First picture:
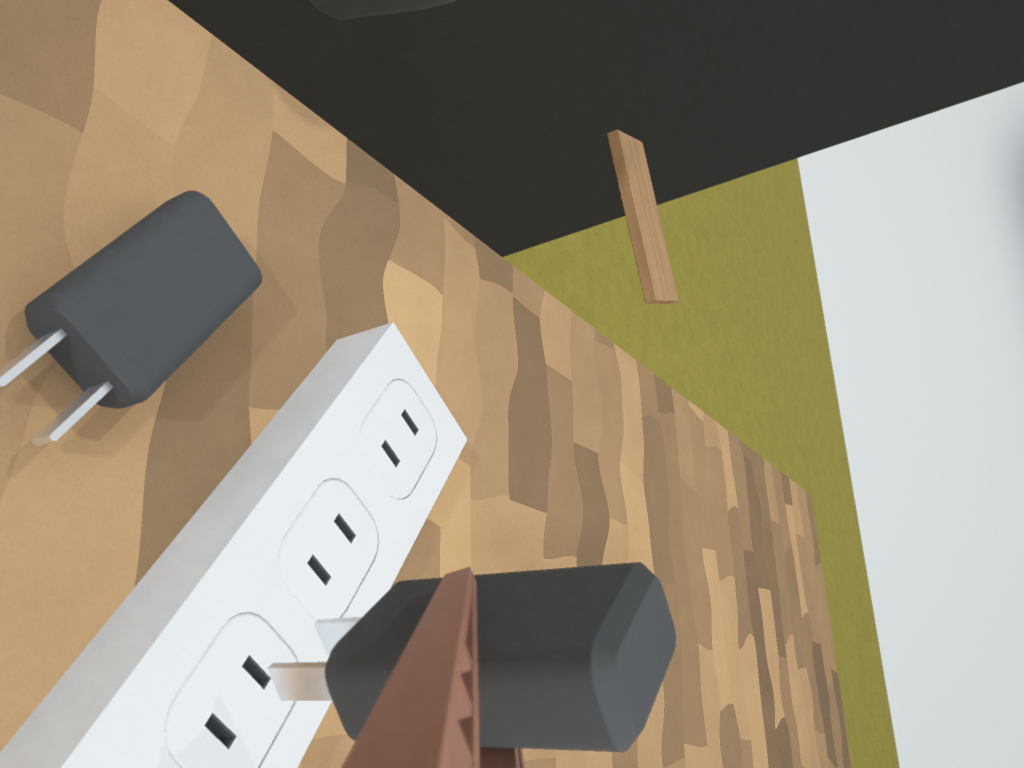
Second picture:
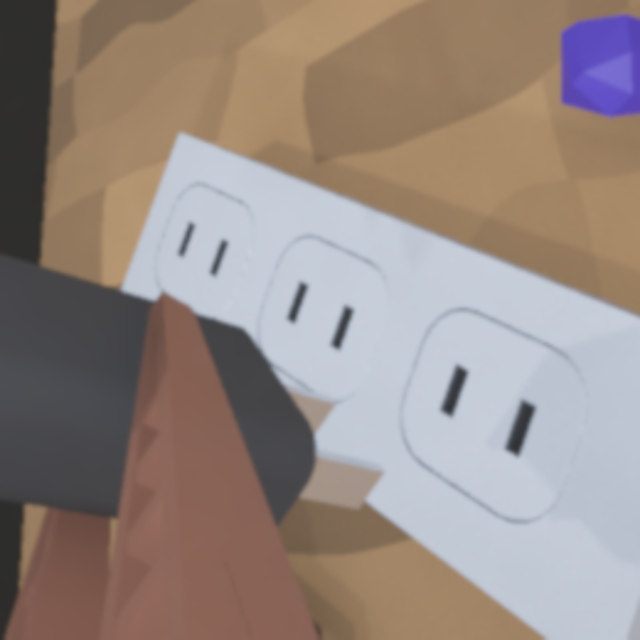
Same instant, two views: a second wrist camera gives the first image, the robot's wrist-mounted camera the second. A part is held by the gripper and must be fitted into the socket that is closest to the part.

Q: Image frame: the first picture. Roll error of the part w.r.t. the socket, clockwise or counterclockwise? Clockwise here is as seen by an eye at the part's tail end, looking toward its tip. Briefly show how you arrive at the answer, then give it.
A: Across its tip, its midline runs from (292, 642) to (305, 673)
Matched to the socket, that would run from (289, 646) to (308, 669)
So it's rolled about 18° clockwise
Answer: clockwise
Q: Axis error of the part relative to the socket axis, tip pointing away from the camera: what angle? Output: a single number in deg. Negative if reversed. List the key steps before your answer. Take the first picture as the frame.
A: Tip at (298, 658)
50 mm back along its center line: (555, 652)
If it were straight, that would be at (549, 644)
The difference has a component of 5.6 px farther from the camera
At about 3.46 px/mm, that's 5.6 / 3.46 = 1.6 mm
Its tail end leans asin(1.6 / 50) = 2° that way, so its tip points closer to the camera
Answer: -2
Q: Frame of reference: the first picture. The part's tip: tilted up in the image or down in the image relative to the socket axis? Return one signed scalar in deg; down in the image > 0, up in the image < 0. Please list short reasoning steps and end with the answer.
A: Tip at (298, 658)
50 mm back along its center line: (555, 652)
If it were straight, that would be at (549, 644)
The difference has a component of 8.1 px down in the image
At about 7.33 px/mm, that's 8.1 / 7.33 = 1.1 mm
Its tail end leans asin(1.1 / 50) = 1° that way, so its tip points up in the image
Answer: -1
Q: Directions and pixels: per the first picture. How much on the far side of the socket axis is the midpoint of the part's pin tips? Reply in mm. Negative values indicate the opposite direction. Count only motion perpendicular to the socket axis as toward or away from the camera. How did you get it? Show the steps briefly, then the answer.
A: The first picture: tip at (298, 658), socket at (239, 700)
The second picture: tip at (346, 451), socket at (486, 408)
Let g be the gap along the axis, d the offset away from the first picture's camera, and s the offset downward in the first picture
s ≈ -6.9 mm
In the first picture it looks 9.2 mm out along the axis: 0.65 g + 0.76 d + 0.02 s = 9.2
In the second picture it looks 9.5 mm across the axis (down is positive): -0.92 d - 0.4 s = 9.5
Solving: g = 22.9 mm, d = -7.3 mm
Answer: -7.3
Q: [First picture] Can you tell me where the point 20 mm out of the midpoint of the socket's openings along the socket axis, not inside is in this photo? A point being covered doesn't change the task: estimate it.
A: (315, 699)
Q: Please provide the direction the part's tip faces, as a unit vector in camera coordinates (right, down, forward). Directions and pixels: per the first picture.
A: [-0.86, 0.18, 0.48]
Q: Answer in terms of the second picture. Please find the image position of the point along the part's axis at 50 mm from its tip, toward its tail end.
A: (33, 376)
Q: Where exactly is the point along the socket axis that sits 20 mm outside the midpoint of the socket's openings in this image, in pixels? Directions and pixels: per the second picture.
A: (392, 387)
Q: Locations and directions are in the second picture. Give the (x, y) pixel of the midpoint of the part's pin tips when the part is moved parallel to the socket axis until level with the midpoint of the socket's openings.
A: (457, 471)
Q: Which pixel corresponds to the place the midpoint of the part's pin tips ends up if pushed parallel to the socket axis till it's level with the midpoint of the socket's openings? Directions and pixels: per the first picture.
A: (210, 663)
